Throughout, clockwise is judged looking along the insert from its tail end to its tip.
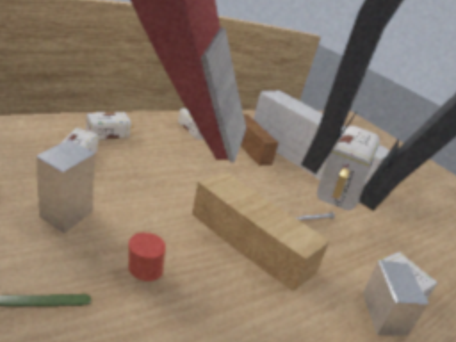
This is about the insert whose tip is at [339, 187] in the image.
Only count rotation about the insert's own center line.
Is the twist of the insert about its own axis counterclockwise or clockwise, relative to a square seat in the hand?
clockwise
